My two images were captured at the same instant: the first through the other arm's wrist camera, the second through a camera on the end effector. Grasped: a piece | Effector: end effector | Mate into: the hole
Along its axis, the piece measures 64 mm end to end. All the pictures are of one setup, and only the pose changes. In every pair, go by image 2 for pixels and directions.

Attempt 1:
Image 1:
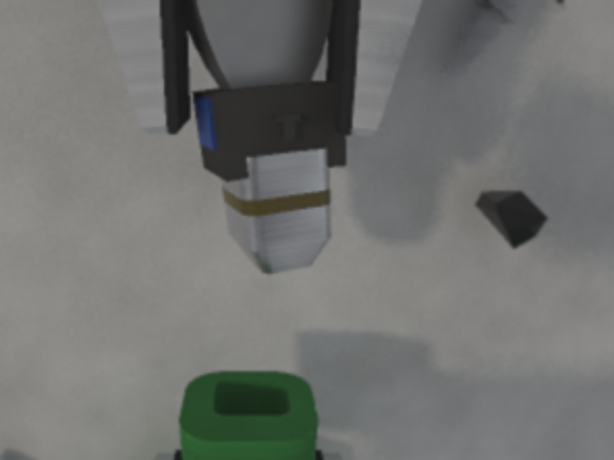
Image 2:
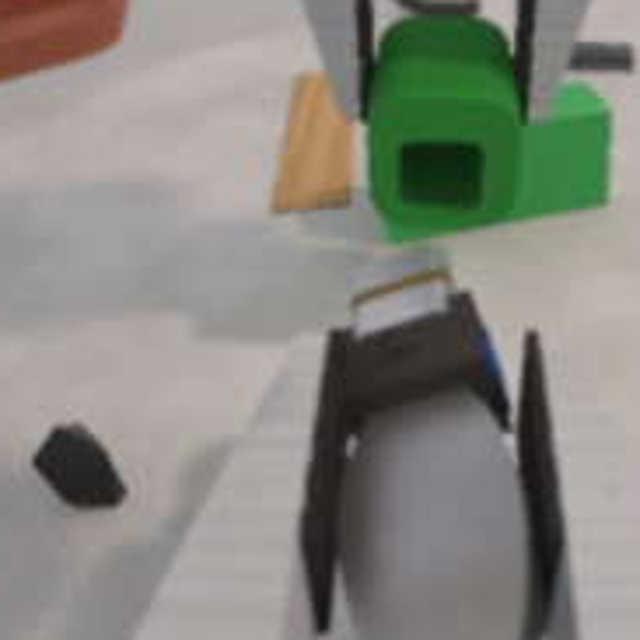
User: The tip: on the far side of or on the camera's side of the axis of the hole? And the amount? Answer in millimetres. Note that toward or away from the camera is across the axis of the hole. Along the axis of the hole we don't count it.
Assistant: camera's side, 2.3 mm

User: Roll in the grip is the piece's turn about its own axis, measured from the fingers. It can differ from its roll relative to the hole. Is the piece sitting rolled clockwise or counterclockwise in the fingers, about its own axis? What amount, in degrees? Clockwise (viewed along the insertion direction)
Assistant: counterclockwise, 18.7°
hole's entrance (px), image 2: [440, 177]

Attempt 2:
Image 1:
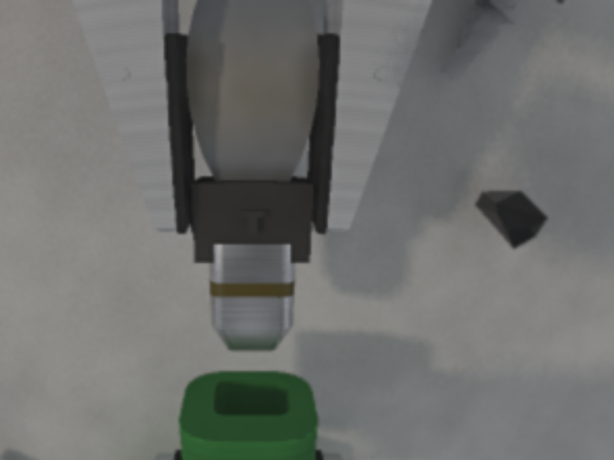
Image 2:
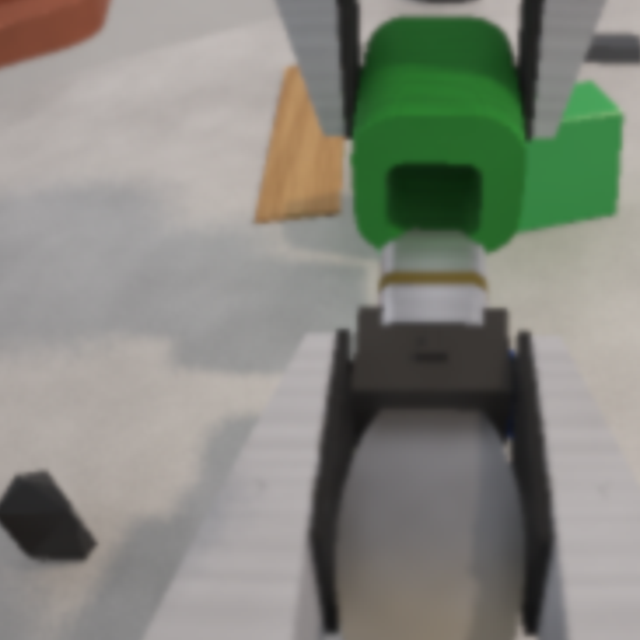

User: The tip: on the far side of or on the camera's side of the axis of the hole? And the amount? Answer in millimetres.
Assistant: 0.0 mm

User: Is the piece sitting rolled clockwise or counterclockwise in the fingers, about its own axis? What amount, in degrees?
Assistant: 0.0°
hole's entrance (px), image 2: [434, 201]

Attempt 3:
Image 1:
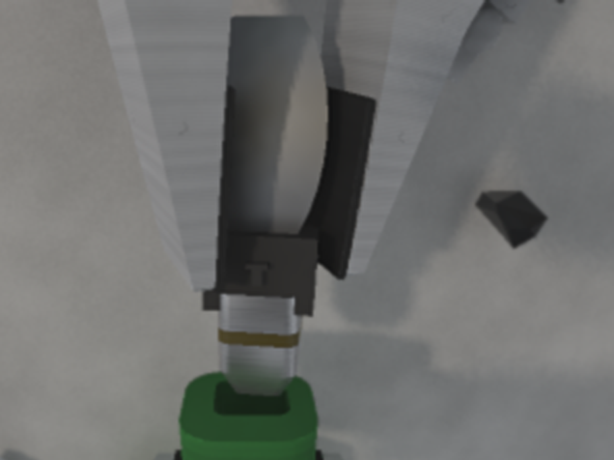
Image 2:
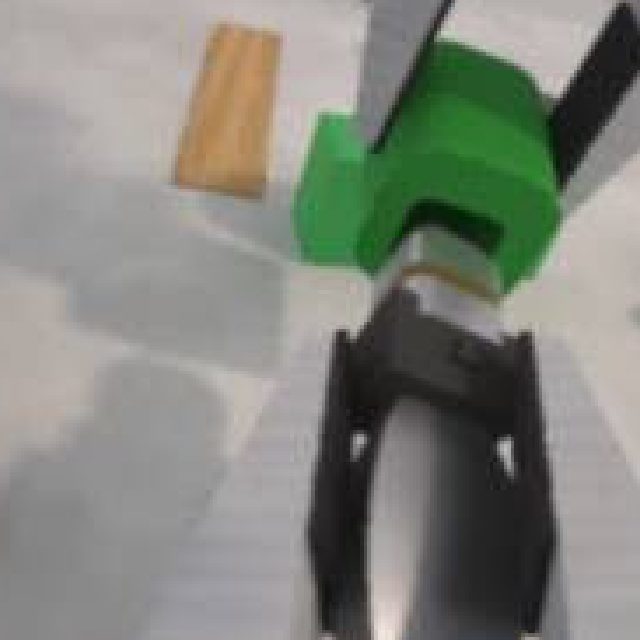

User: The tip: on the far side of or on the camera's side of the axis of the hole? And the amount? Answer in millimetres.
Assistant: camera's side, 1.0 mm

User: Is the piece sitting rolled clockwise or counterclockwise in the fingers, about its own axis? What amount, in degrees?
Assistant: clockwise, 30.8°
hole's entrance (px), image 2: [444, 244]
